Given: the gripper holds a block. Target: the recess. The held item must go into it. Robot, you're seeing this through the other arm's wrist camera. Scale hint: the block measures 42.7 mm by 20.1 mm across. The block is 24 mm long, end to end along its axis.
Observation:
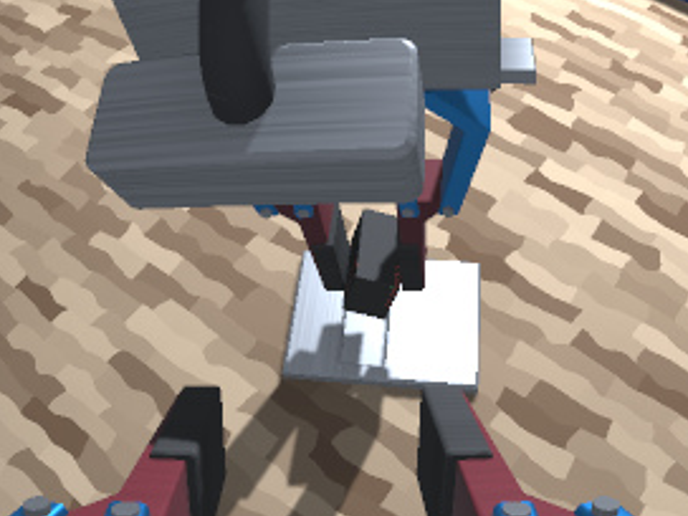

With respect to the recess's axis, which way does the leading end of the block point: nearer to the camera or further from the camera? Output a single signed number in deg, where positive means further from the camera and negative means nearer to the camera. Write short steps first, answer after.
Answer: Leading end at [366, 279]
20 mm back along its center line: [379, 251]
If it were straight, that would be at [366, 254]
The difference has a component of 4.0 px further from the camera
At about 1.85 px/mm, that's 4.0 / 1.85 = 2.2 mm
Its top leans asin(2.2 / 20) = 6° that way, so its leading end points nearer to the camera
Answer: -6

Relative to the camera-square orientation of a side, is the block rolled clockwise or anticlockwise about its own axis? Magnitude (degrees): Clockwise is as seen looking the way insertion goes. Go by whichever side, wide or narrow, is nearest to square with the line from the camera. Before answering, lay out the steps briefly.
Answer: Across its leading end, its midline runs from [346, 274] to [387, 284]
Square to the camera, that would run from [347, 270] to [386, 288]
So it's rolled about 14° anticlockwise
Answer: Anticlockwise, 14°

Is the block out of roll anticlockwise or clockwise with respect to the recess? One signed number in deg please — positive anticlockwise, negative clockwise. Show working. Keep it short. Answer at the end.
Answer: Across its leading end, its midline runs from [346, 274] to [387, 284]
Matched to the recess, that would run from [346, 274] to [387, 284]
So it's rolled about 0°
Answer: 0

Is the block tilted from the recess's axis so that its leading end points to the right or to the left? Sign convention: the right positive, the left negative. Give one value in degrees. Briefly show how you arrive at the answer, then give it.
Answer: Leading end at [366, 279]
20 mm back along its center line: [379, 251]
If it were straight, that would be at [366, 254]
The difference has a component of 12.9 px to the right
At about 2.26 px/mm, that's 12.9 / 2.26 = 5.7 mm
Its top leans asin(5.7 / 20) = 17° that way, so its leading end points to the left
Answer: -17

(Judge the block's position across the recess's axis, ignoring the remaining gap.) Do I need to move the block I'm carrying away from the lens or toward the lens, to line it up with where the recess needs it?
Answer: I need to move it toward the lens.
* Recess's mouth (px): [365, 323]
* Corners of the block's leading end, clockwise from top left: [350, 241], [390, 251], [384, 320], [341, 310]
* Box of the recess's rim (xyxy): [339, 285, 389, 364]
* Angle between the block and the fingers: 24°
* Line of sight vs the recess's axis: 30°
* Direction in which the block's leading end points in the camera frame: [-0.23, 0.58, 0.78]
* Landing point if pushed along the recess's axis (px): [367, 312]
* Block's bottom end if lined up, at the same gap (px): [364, 291]
